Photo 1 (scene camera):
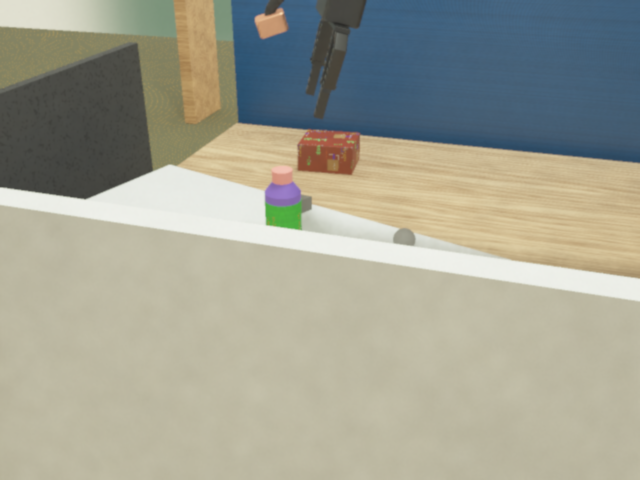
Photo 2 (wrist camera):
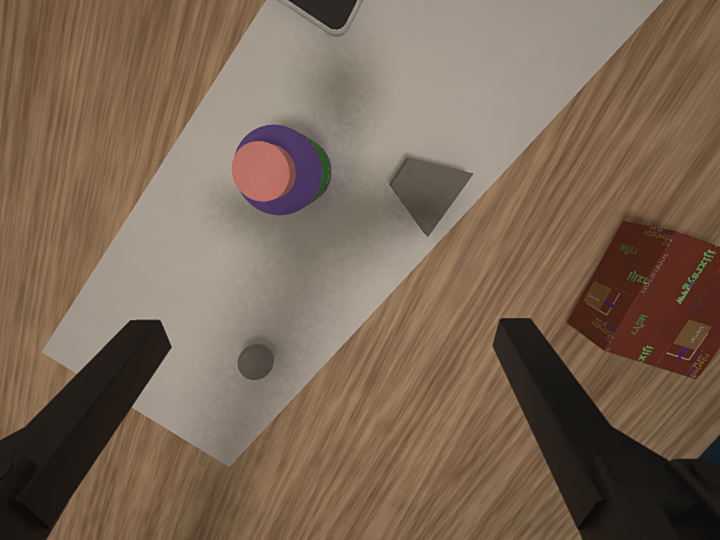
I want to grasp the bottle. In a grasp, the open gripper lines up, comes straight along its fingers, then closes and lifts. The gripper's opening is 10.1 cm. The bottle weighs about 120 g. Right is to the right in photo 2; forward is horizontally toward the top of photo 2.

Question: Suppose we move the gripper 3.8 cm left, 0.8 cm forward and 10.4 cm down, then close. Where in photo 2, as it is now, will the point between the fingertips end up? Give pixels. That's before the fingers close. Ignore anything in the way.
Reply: (282, 240)

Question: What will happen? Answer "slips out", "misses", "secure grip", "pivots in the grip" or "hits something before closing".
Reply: misses
